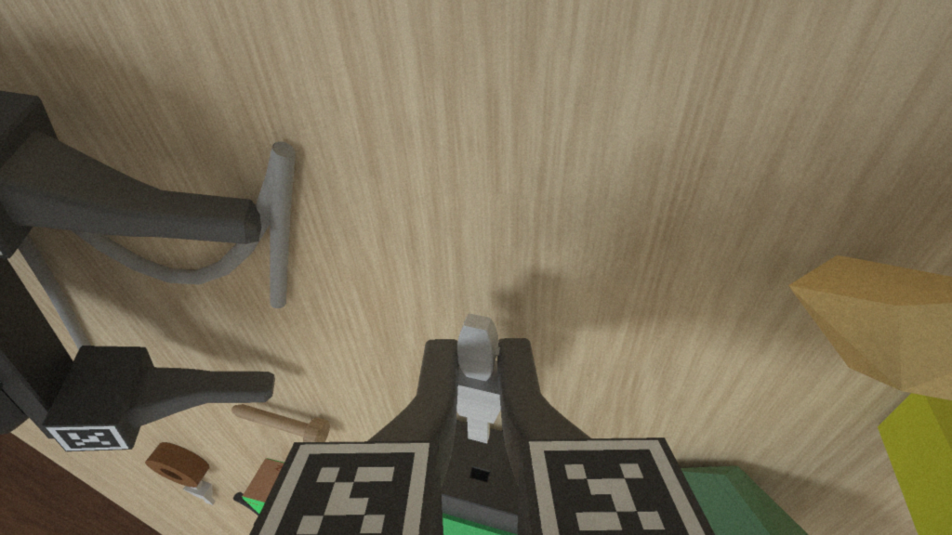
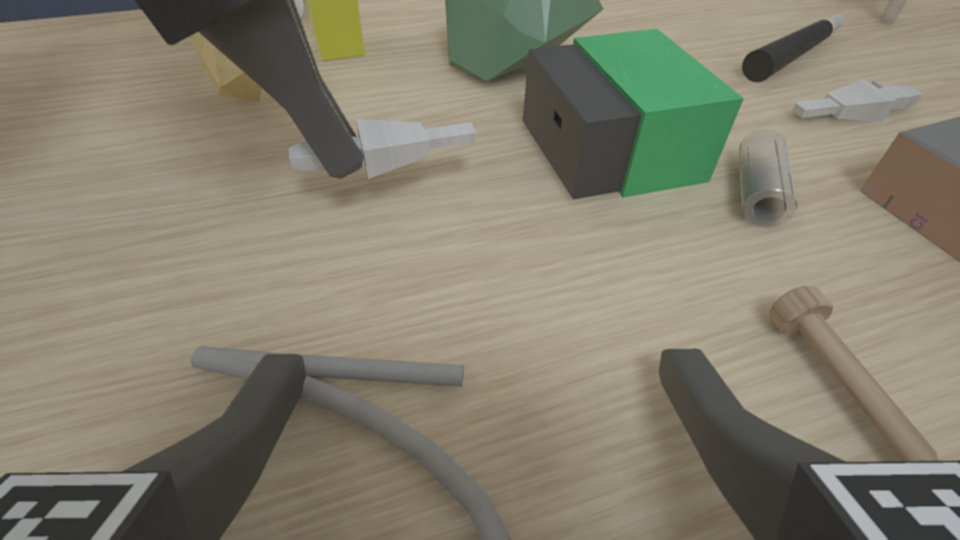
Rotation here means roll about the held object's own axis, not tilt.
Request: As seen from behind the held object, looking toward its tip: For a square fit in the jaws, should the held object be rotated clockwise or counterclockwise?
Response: counterclockwise

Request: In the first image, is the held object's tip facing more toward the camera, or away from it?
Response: away

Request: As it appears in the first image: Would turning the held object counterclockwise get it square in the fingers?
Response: yes

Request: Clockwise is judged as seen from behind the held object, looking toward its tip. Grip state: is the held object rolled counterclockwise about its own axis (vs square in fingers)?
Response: no
